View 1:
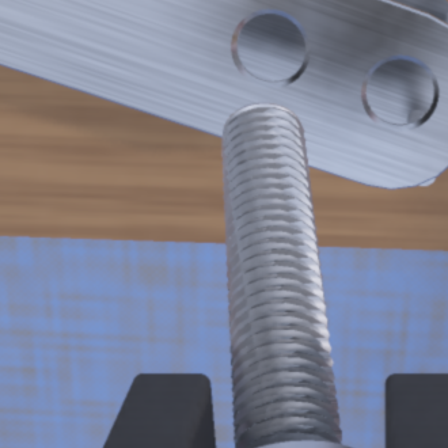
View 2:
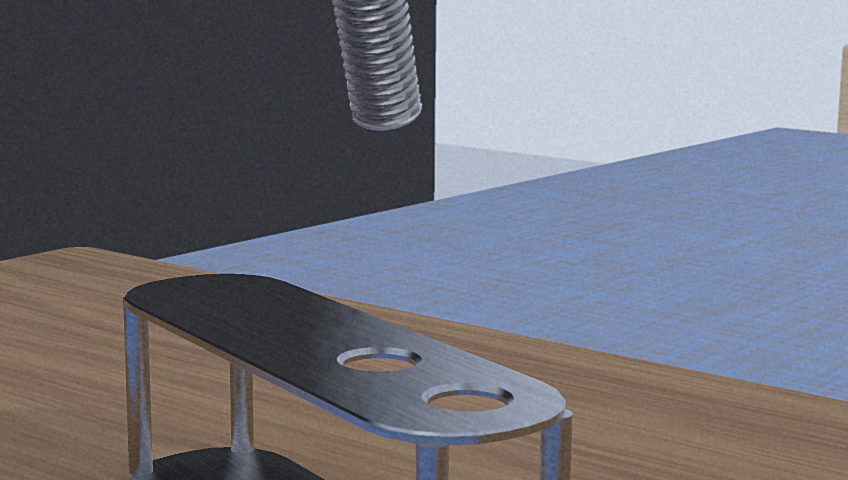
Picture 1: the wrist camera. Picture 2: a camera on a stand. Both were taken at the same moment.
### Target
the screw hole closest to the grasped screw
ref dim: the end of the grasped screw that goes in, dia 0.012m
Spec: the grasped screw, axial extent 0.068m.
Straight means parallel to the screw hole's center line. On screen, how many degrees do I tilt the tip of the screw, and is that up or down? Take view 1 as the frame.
24°, down
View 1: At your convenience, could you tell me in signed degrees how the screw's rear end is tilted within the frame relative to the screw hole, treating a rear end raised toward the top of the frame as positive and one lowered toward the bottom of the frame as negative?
-24°
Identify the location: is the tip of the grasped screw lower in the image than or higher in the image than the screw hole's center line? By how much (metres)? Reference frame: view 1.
lower, 0.0027 m
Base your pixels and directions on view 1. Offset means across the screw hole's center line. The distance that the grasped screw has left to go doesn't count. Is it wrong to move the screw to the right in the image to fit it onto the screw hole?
Yes
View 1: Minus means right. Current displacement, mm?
-3.5 mm
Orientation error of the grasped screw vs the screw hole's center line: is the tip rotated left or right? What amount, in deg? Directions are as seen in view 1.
left, 8 degrees
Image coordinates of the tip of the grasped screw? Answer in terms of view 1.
x=262, y=132
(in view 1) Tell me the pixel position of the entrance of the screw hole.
x=270, y=49
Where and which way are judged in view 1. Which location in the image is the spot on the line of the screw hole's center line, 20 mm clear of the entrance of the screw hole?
x=257, y=75
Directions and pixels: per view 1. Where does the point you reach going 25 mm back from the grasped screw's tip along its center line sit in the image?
x=273, y=261
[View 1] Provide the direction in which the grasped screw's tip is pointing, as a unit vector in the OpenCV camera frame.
[-0.14, -0.73, 0.67]
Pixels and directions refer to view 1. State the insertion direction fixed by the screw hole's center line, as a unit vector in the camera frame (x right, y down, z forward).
[0.00, -0.39, 0.92]
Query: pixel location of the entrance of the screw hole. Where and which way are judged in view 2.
x=379, y=358
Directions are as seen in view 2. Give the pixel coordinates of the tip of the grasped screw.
x=386, y=112
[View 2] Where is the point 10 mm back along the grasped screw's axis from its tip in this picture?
x=378, y=59
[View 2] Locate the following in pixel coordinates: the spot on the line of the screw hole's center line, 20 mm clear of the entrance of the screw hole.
x=379, y=246
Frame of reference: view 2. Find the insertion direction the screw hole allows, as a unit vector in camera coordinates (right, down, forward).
[-0.01, 0.98, 0.20]
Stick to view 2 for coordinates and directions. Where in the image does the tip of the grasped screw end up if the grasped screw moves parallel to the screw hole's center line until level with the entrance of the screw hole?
x=386, y=366
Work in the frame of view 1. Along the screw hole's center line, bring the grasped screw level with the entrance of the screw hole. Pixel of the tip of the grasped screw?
x=289, y=64
